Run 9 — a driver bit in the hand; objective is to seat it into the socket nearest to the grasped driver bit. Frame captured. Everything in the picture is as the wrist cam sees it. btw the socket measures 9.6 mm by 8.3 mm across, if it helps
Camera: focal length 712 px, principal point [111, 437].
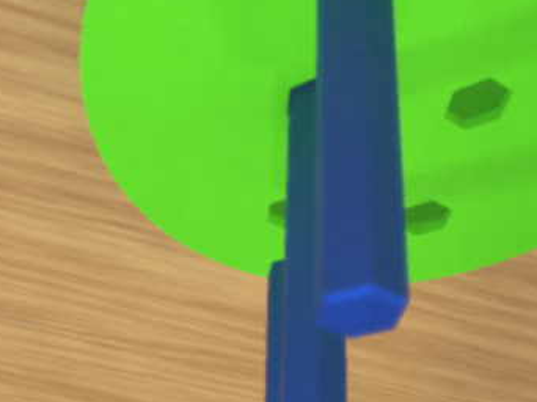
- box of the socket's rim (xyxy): [267, 196, 315, 230]
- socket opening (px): [290, 213]
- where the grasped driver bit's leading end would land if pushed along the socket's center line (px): [291, 216]

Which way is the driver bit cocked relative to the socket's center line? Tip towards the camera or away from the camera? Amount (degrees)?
towards, 2°

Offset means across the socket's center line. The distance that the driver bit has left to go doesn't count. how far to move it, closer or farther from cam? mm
closer, 0.7 mm

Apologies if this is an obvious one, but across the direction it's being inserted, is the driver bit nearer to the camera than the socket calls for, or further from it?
further

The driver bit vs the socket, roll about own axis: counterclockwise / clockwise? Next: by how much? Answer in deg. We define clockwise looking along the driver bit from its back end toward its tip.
clockwise, 3°
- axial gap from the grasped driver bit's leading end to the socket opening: 11.9 mm

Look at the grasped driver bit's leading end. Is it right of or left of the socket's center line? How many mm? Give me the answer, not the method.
right, 0.2 mm
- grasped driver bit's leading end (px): [290, 268]
